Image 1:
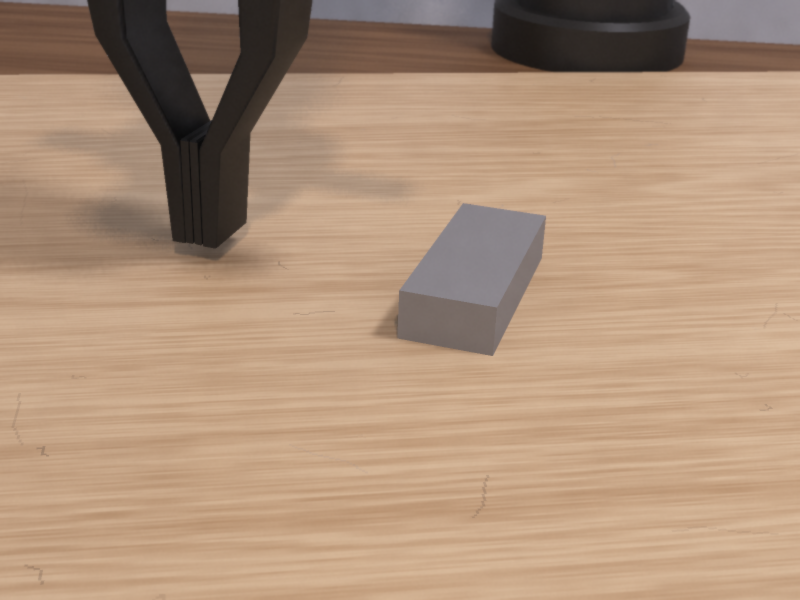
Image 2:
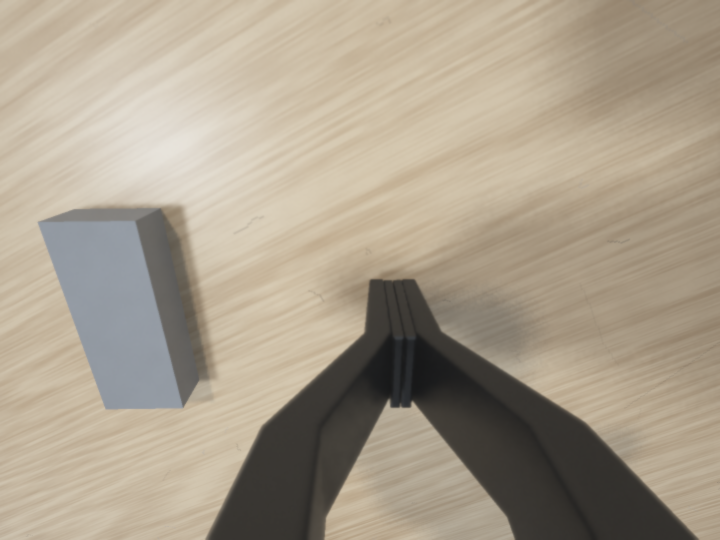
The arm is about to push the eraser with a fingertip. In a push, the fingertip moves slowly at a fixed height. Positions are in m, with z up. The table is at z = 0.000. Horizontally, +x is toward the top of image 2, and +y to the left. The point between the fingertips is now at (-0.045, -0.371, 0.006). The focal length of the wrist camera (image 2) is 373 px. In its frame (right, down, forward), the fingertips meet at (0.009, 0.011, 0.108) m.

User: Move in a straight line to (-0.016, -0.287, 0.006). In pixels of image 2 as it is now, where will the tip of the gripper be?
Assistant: (70, 213)

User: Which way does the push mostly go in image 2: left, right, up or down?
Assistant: left

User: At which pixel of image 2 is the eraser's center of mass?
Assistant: (131, 314)

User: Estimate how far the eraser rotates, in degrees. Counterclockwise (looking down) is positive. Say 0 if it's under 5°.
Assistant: 40
